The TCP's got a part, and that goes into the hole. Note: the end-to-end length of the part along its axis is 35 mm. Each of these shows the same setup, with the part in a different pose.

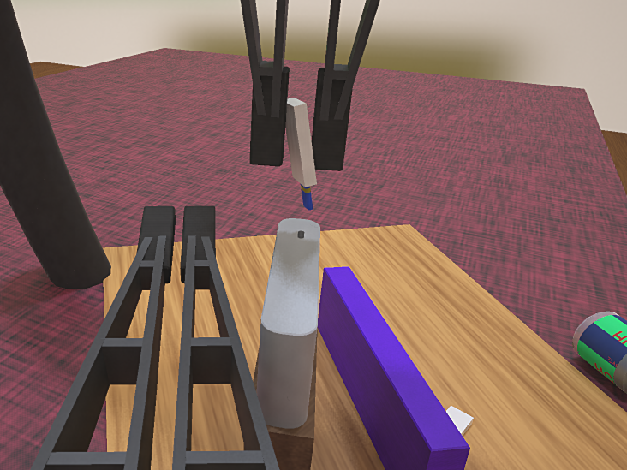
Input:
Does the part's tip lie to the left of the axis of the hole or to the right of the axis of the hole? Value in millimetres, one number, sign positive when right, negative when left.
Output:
1.5
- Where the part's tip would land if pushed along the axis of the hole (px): (306,230)
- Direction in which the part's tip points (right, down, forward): [0.19, 0.90, 0.40]

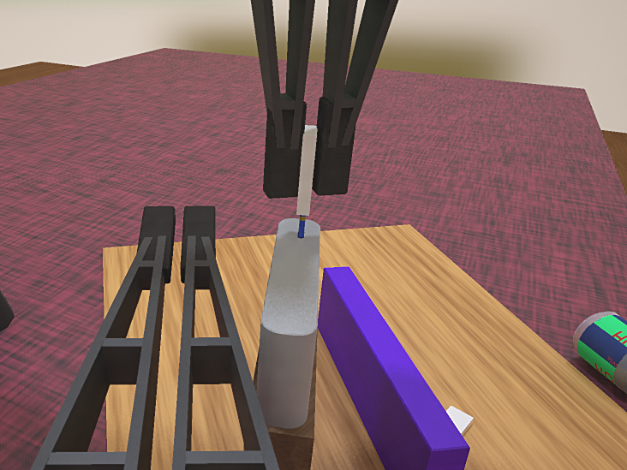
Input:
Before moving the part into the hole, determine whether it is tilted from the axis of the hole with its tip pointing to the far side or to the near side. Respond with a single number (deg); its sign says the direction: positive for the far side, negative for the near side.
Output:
0
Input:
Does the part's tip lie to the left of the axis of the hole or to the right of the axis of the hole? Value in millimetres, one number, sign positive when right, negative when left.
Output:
0.0
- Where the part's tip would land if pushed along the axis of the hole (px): (301,234)
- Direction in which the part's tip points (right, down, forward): [-0.01, 0.90, 0.43]

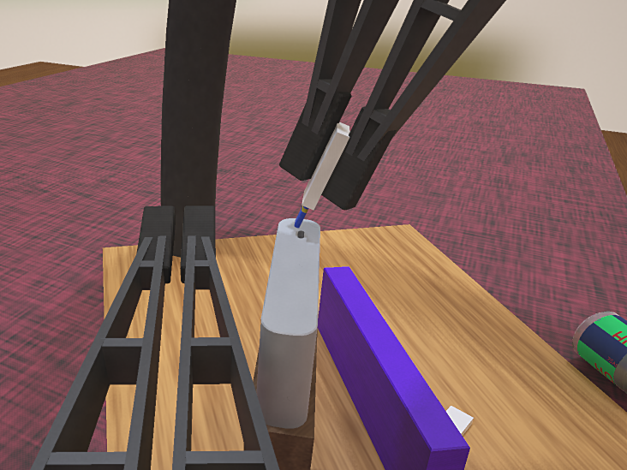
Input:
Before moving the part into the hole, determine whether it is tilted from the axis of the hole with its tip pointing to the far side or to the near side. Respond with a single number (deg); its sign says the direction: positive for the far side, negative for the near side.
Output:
2
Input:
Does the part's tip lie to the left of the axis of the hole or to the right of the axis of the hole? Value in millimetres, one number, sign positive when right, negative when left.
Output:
-1.5
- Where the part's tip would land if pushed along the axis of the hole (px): (296,232)
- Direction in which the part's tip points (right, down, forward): [-0.33, 0.82, 0.48]

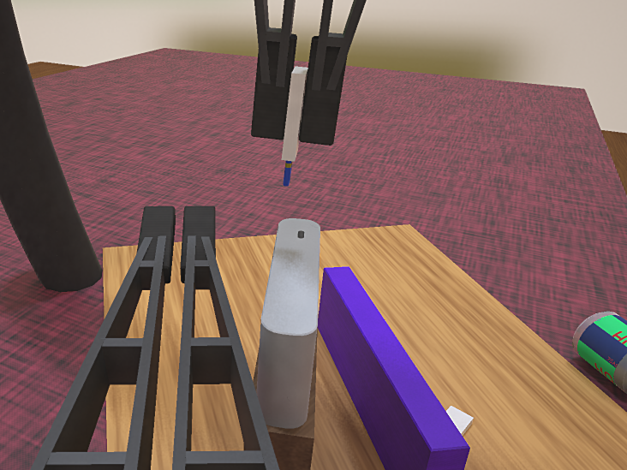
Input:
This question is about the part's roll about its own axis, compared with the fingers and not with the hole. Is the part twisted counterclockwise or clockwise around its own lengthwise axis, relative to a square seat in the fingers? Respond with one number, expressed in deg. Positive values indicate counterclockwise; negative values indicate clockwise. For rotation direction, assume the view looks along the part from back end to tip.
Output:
-2
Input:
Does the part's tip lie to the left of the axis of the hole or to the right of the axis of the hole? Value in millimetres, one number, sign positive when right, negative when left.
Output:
-6.0
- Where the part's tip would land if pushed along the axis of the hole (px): (282,234)
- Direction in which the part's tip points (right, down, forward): [-0.06, 0.90, 0.43]

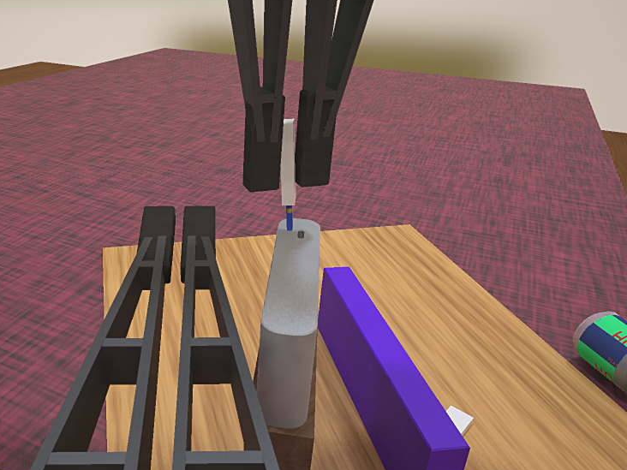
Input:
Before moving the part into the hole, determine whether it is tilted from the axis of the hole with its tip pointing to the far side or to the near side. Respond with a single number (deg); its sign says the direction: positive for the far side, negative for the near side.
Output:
-8
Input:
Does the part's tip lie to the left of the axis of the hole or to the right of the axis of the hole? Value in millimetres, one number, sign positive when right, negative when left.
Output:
-3.8
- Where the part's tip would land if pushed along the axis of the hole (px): (289,232)
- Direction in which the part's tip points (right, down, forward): [0.06, 0.95, 0.29]

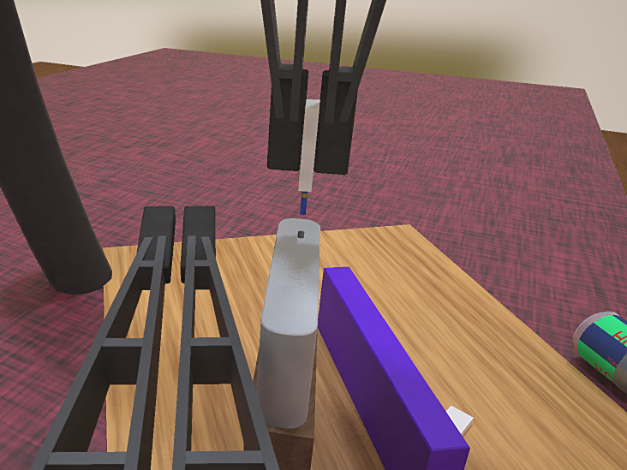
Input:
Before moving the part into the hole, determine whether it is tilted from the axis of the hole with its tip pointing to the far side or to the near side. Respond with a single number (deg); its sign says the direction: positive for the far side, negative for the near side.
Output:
0
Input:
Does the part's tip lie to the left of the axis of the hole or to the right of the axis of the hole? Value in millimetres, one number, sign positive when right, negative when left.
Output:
0.0
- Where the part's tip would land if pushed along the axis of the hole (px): (300,234)
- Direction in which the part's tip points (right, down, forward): [-0.01, 0.90, 0.43]

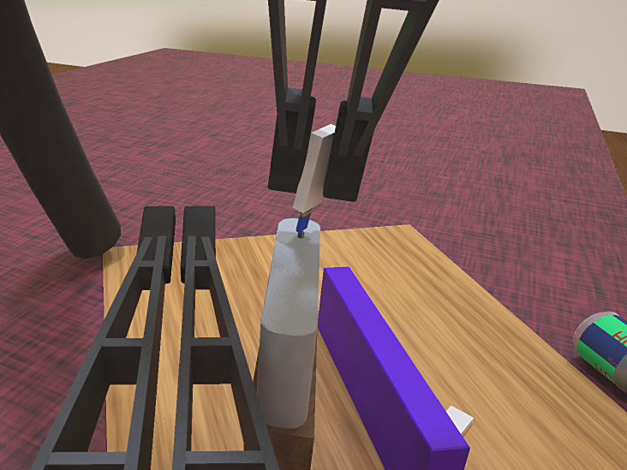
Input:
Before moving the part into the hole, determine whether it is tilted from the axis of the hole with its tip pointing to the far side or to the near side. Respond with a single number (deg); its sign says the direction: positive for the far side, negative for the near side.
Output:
6
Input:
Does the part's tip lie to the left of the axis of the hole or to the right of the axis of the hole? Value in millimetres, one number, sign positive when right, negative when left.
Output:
0.0
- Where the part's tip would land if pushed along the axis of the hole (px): (300,234)
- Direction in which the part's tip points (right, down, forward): [-0.13, 0.83, 0.54]
